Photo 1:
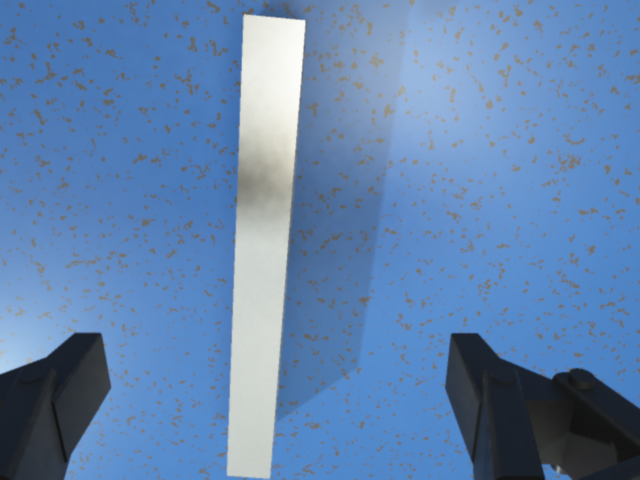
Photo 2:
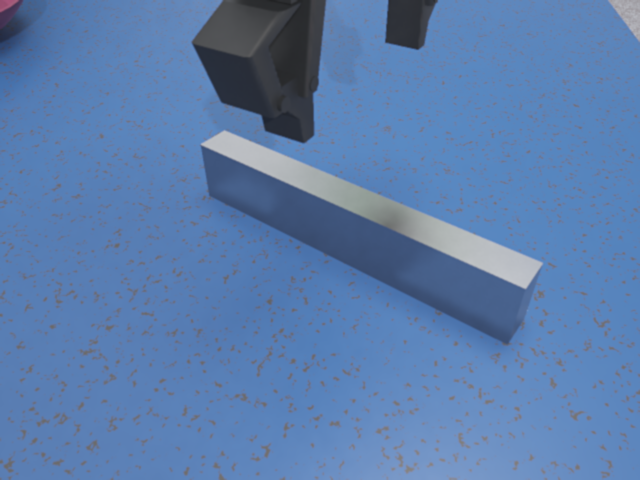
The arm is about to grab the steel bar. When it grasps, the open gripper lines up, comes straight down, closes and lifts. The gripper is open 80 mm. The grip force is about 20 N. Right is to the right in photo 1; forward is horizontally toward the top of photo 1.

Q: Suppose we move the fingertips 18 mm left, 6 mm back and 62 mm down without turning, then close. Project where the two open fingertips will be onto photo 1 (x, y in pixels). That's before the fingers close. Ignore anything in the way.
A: (124, 271) and (354, 272)

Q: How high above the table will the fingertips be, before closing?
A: 13 mm

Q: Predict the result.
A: It's held firmly, and lifts cleanly.

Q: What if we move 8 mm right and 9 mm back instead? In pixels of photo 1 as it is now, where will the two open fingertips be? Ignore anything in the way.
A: (146, 393) and (478, 394)

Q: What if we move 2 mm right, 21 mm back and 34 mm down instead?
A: (165, 354) and (424, 354)

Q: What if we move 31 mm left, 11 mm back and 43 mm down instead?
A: (64, 310) and (316, 311)
